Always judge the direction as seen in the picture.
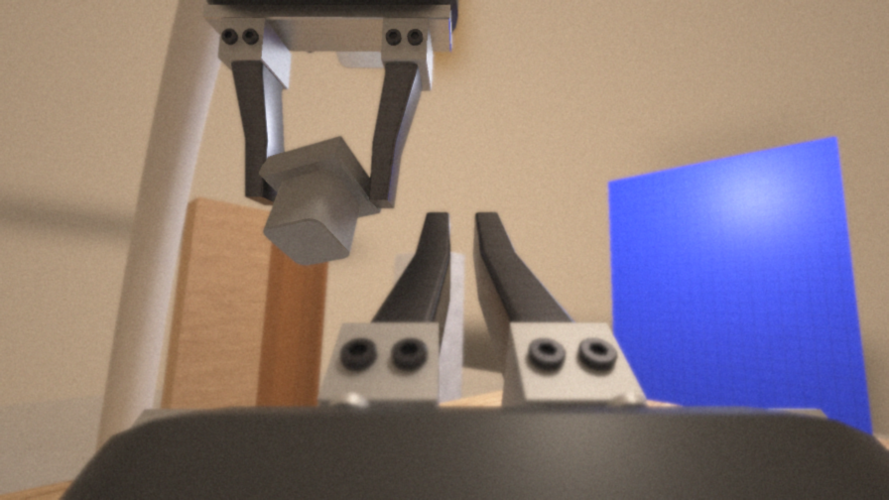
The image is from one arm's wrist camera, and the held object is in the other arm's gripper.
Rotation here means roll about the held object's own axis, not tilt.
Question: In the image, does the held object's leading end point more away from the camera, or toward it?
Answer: toward

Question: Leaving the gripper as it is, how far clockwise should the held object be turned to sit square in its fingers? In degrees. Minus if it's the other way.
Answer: 19

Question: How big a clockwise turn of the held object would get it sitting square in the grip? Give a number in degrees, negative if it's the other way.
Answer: 19
